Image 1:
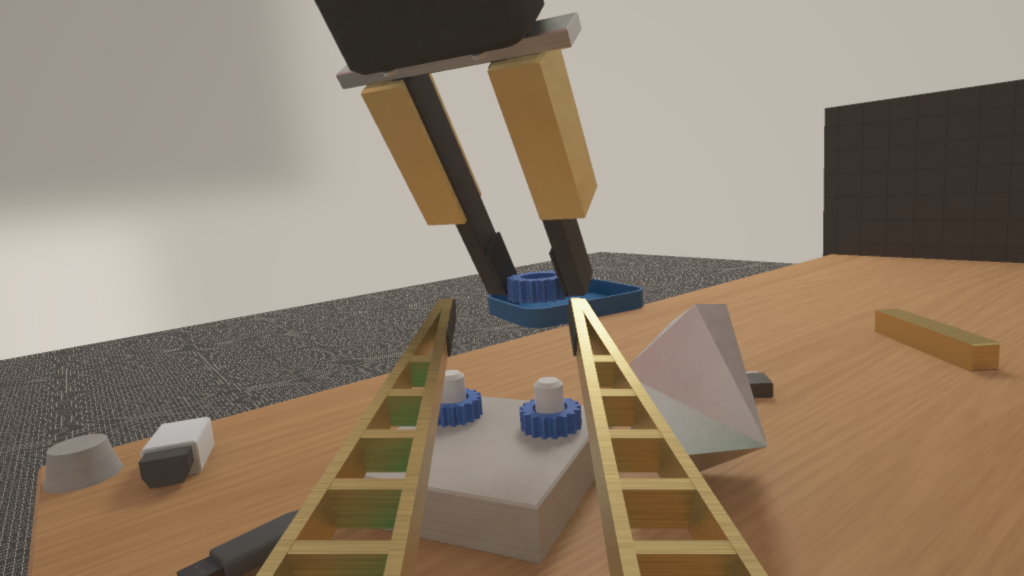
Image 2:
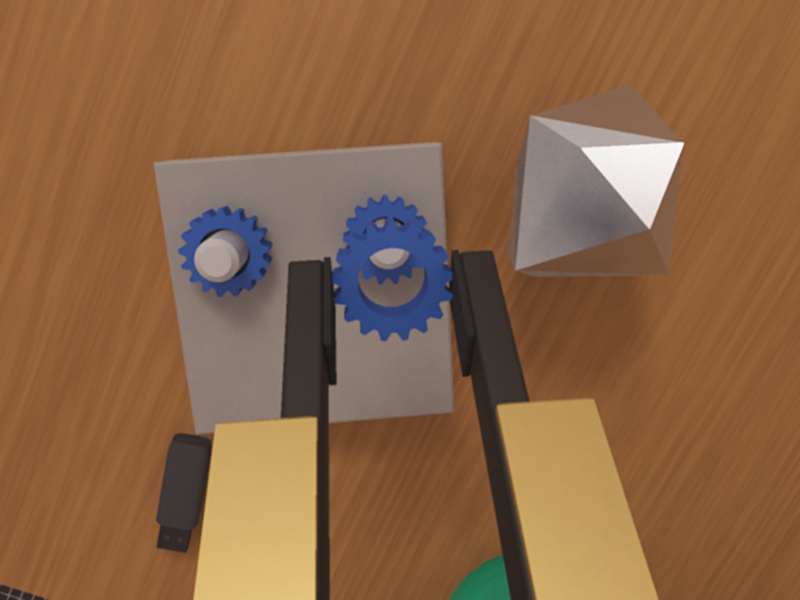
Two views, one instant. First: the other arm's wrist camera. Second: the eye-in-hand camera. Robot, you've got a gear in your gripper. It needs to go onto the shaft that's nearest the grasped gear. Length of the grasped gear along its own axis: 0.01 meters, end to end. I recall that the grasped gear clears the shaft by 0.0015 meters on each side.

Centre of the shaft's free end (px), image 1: (548, 380)
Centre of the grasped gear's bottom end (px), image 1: (540, 297)
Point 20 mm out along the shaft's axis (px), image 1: (545, 337)
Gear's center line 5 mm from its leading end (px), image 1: (539, 286)
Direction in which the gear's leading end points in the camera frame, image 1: [0.08, 0.98, 0.17]
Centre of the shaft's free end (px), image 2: (388, 248)
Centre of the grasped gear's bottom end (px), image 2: (391, 274)
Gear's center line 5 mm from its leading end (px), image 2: (392, 278)
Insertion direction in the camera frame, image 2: [-0.06, -0.25, 0.97]
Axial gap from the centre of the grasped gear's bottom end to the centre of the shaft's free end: 38.6 mm
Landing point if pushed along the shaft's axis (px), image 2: (384, 247)
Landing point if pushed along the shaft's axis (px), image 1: (545, 379)

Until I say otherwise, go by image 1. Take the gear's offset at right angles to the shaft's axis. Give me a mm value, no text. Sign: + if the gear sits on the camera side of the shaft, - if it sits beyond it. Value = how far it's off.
-0.8

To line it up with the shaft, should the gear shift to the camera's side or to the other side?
the camera's side
